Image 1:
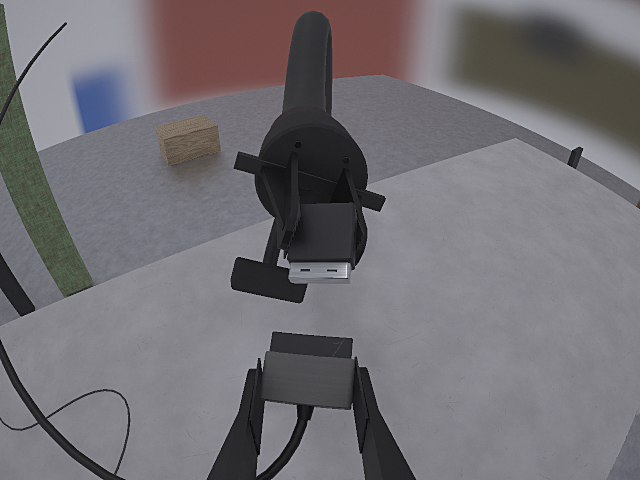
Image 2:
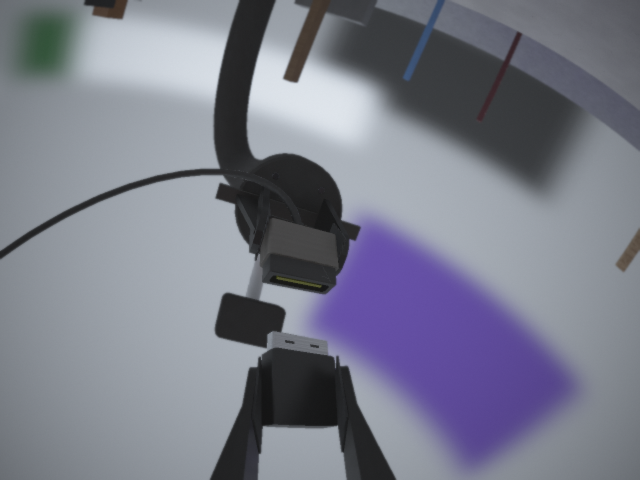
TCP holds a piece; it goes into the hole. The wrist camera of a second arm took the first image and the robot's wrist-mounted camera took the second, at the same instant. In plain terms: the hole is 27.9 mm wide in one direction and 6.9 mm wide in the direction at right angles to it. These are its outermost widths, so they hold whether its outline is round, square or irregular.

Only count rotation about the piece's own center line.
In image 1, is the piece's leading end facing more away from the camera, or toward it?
toward
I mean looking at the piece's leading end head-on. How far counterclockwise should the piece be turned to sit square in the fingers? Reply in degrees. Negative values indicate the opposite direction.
-30.4
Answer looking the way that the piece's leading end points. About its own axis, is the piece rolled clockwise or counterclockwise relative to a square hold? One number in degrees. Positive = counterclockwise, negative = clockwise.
-30.4
